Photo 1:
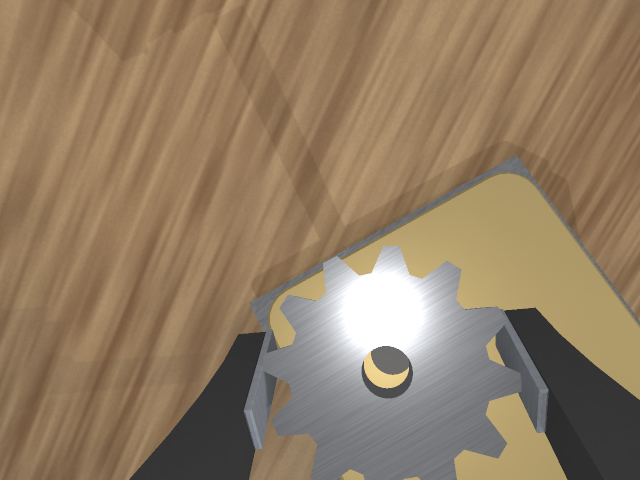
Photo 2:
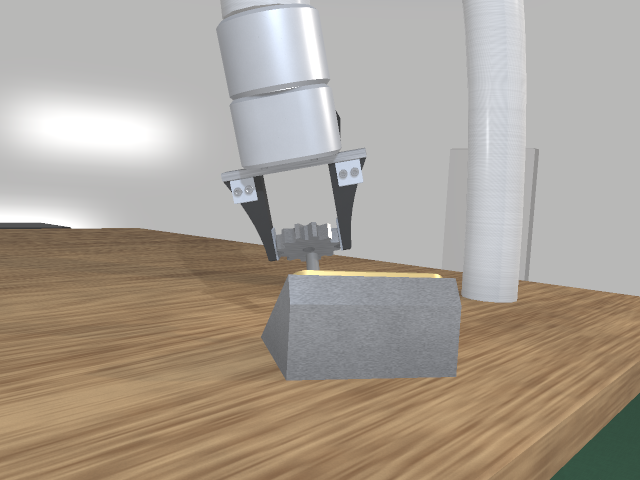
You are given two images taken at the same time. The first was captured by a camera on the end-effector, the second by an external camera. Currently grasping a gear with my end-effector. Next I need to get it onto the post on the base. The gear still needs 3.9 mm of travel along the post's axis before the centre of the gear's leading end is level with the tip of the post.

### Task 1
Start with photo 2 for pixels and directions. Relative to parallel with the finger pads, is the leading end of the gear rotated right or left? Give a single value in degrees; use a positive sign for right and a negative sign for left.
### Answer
0

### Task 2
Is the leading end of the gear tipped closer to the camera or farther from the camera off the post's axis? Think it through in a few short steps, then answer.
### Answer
Leading end at (308, 249)
10 mm back along its center line: (307, 236)
If it were straight, that would be at (307, 237)
The difference has a component of 0.5 px closer to the camera
At about 0.65 px/mm, that's 0.5 / 0.65 = 0.8 mm
Its back end leans asin(0.8 / 10) = 5° that way, so its leading end points farther from the camera
Final answer: Farther

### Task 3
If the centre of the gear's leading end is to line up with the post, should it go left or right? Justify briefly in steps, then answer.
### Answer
Leading end at (308, 249), post at (311, 255)
Gap along the axis ≈ 3.9 mm
Pushed straight on, it lands at (309, 254)
Its miss has a component of 2.5 px left
Scale that way ≈ 1.4 px/mm
Offset = 2.5 / 1.4 = 1.8 mm
Final answer: Right

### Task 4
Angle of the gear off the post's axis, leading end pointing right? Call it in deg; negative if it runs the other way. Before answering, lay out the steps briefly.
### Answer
Leading end at (308, 249)
10 mm back along its center line: (307, 236)
If it were straight, that would be at (307, 237)
The difference has a component of 0.2 px left
At about 1.38 px/mm, that's 0.2 / 1.38 = 0.1 mm
Its back end leans asin(0.1 / 10) = 1° that way, so its leading end points right
Final answer: 1

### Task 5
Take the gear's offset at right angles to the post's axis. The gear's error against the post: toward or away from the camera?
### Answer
Toward

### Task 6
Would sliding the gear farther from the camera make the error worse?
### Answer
No
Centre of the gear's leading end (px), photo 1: (386, 364)
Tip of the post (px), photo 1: (391, 353)
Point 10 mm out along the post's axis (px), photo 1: (392, 353)
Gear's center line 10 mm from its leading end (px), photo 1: (386, 371)
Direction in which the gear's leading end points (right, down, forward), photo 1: [0.14, 0.16, 0.98]
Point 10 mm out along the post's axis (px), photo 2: (310, 243)
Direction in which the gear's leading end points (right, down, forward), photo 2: [0.10, 0.91, -0.39]
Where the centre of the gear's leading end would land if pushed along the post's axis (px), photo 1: (386, 364)

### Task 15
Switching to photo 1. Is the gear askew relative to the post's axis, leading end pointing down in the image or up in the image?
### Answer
Up
